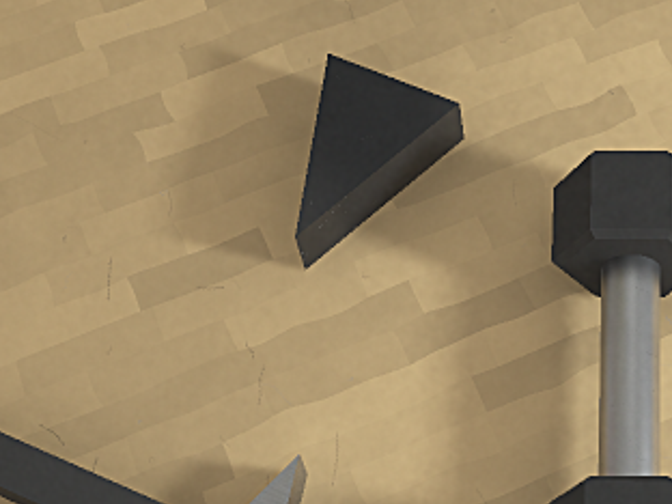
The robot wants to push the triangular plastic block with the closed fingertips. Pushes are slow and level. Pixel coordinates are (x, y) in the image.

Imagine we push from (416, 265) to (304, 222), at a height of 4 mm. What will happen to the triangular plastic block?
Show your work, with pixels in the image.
In the image, it goes mostly left.
The center of mass is at (365, 147). Projected to the push's height, it's at (368, 159).
The push's line passes below the center of mass.
Pushing left, below the center of mass, turns it clockwise.
Answer: It slides, and turns clockwise by about 25° (seen from above).
